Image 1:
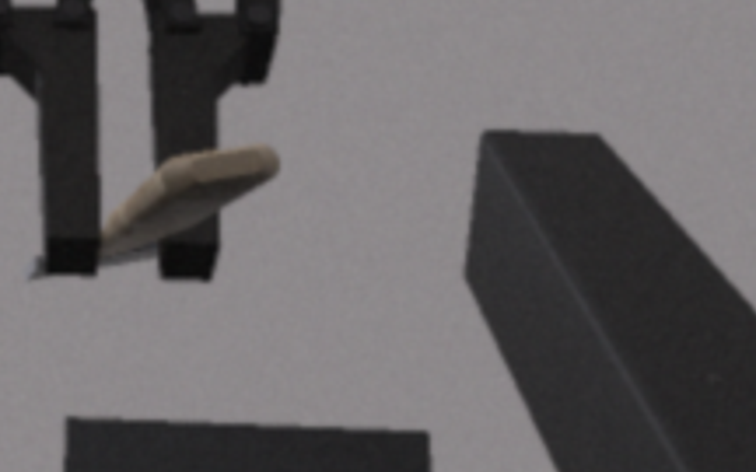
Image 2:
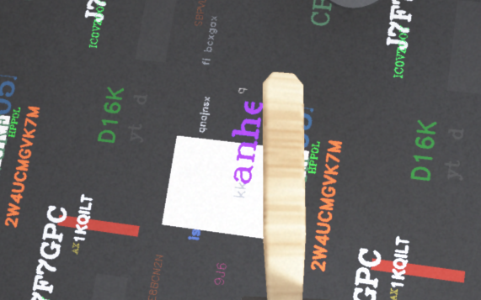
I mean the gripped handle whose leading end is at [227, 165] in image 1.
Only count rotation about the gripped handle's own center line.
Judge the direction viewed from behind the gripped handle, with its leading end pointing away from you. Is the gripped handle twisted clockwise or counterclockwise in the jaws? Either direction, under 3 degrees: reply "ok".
clockwise
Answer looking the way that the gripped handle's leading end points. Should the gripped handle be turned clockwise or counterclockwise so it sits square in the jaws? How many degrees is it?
12 degrees counterclockwise
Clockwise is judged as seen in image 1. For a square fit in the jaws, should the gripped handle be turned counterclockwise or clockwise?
clockwise
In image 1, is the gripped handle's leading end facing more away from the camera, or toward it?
toward
